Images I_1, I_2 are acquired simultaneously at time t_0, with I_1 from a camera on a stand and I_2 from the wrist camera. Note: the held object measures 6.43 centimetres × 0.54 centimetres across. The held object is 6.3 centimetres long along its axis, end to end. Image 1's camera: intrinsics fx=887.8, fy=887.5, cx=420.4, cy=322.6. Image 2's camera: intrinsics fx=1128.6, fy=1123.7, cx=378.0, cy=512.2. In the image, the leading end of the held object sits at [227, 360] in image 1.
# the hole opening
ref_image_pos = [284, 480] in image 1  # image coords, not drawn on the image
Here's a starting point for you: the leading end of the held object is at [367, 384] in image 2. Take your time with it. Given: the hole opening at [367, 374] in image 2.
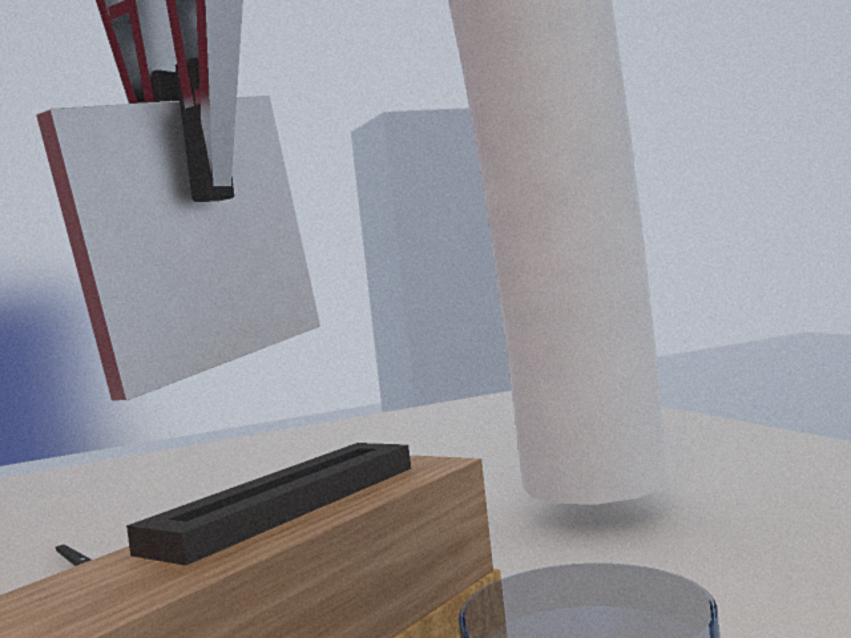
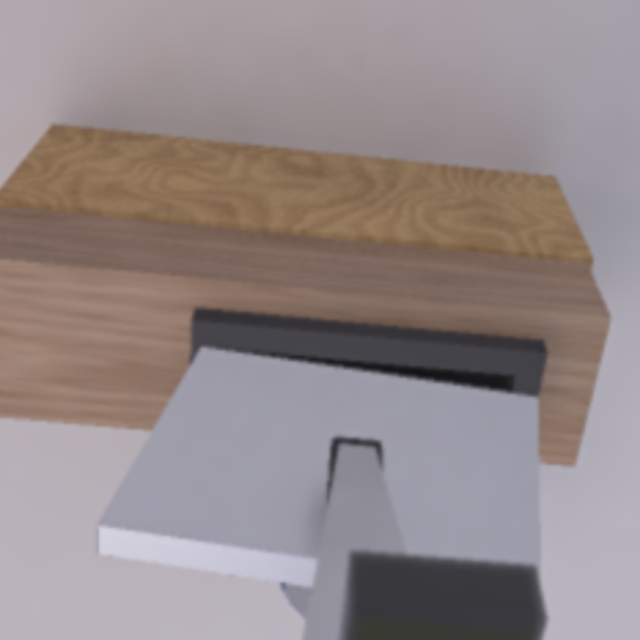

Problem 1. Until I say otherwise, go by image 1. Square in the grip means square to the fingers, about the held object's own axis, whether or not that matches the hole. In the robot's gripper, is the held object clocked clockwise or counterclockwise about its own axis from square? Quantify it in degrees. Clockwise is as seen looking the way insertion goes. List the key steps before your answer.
Across its leading end, its midline runs from [119, 401] to [313, 327]
Square in the fingers, that would run from [119, 401] to [313, 327]
So it's rolled about 0°
Final answer: 0 deg
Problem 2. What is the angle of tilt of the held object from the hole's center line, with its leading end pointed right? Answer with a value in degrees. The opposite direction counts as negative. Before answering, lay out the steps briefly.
Leading end at [227, 360]
50 mm back along its center line: [178, 156]
If it were straight, that would be at [202, 155]
The difference has a component of 22.7 px left
At about 4.3 px/mm, that's 22.7 / 4.3 = 5.3 mm
Its back end leans asin(5.3 / 50) = 6° that way, so its leading end points right
Final answer: 6
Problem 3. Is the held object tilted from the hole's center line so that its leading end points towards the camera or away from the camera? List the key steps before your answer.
If it were straight, the held object would be seen about 85° from end-on
It's seen about 81° from end-on
Its back end leans 85 - 81 = 4° towards the camera, so its leading end points away from the camera
Final answer: away
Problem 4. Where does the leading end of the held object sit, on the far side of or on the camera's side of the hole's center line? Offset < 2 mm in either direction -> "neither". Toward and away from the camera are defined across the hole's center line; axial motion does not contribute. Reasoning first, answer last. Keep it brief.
Image 1: leading end at [227, 360], hole at [284, 480]
Image 2: leading end at [367, 384], hole at [367, 374]
Let g be the gap along the axis, d the offset away from image 1's camera, and s the offset to the right in image 1
s ≈ -10.0 mm
In image 1 it looks 30.9 mm out along the axis: 0.98 g + 0.22 d + 0.01 s = 30.9
In image 2 it looks 0.0 mm across the axis (right is positive): 0.76 d + 0.65 s = 0.0
Solving: g = 29.7 mm, d = 8.6 mm
Final answer: far side
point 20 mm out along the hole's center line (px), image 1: [274, 398]
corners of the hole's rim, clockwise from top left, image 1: [167, 519], [360, 448], [377, 449], [186, 521]
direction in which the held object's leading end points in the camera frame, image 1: [0.20, 0.97, 0.16]
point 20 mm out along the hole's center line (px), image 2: [368, 419]
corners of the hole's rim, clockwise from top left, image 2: [218, 348], [515, 375], [511, 399], [217, 373]
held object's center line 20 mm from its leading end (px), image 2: [354, 434]
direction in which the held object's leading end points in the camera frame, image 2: [0.11, -0.53, 0.84]
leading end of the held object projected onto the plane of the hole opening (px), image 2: [366, 319]
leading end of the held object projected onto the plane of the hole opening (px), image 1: [242, 478]
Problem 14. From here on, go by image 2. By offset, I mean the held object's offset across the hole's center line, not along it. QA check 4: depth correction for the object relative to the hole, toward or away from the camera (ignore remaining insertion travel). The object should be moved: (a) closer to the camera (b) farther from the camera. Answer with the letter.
b
